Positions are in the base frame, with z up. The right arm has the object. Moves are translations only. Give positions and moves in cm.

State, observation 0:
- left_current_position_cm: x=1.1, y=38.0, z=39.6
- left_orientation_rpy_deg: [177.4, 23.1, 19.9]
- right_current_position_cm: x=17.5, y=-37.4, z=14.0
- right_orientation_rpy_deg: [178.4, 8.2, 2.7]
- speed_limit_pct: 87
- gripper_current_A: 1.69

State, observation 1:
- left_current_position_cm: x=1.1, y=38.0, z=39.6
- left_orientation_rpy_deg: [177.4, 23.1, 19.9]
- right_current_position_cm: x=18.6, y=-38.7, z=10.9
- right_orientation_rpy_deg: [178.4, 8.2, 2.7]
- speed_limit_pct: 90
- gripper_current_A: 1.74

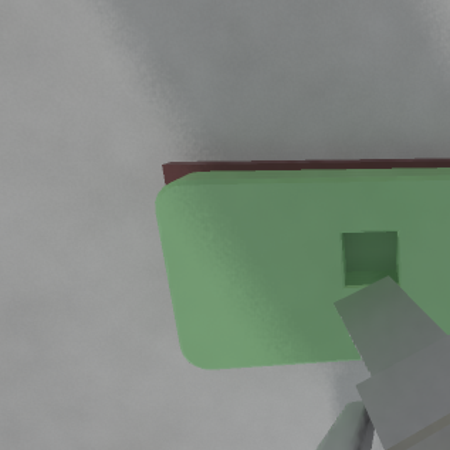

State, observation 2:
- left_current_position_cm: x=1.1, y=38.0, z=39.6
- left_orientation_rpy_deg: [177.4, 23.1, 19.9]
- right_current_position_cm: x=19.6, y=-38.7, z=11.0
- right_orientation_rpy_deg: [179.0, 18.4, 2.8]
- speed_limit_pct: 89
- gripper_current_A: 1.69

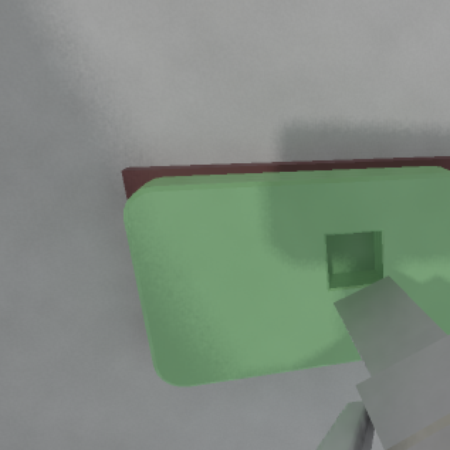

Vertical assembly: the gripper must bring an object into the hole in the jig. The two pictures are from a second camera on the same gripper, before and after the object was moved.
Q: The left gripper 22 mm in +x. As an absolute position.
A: x=3.3, y=38.0, z=39.6

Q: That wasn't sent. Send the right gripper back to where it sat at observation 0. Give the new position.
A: x=17.5, y=-37.4, z=14.0

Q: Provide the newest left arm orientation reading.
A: [177.4, 23.1, 19.9]
